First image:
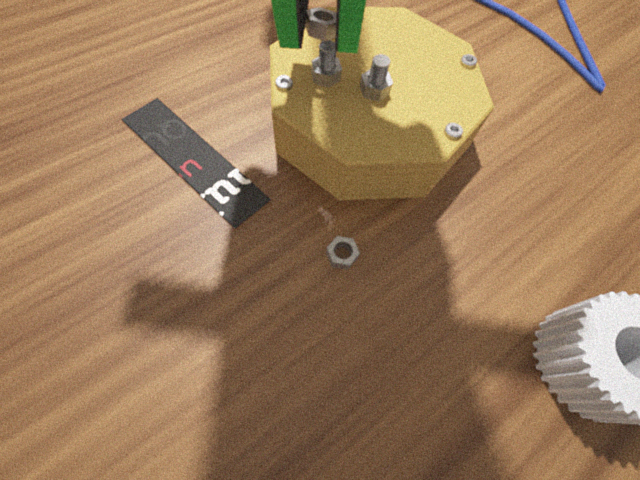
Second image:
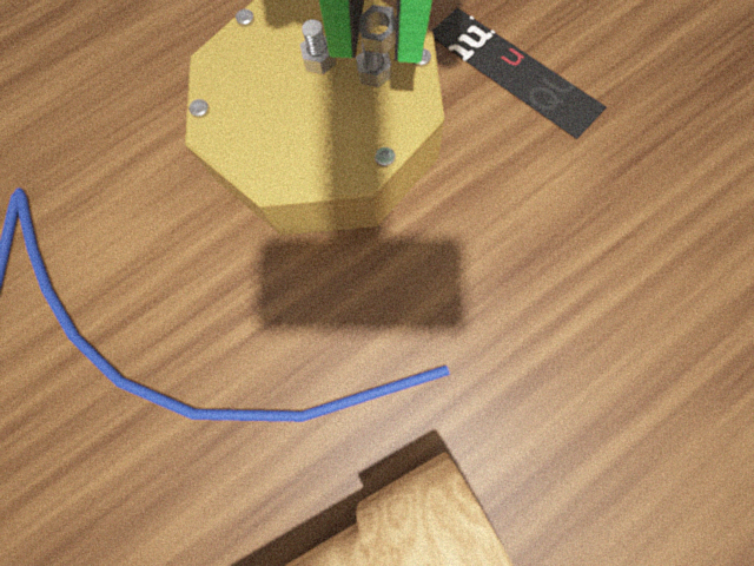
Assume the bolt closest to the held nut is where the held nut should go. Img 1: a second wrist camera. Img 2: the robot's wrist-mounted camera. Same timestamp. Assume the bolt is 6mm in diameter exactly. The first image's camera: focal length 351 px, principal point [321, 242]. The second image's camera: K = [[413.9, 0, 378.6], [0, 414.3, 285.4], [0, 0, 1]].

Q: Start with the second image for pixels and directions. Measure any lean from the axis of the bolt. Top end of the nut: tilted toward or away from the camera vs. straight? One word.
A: toward
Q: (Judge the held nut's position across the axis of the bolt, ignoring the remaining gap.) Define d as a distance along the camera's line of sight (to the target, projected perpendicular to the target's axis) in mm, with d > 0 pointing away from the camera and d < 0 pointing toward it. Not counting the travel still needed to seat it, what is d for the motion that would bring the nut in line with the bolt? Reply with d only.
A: 2
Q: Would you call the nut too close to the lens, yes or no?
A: Yes
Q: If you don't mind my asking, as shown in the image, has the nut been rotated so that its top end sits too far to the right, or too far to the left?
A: Its top end sits 6° too far to the left.
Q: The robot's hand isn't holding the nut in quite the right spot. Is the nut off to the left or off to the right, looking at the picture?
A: It's off to the right.
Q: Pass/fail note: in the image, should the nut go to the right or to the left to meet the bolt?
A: To the left
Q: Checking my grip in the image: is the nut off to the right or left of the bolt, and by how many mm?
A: Right, 2 mm
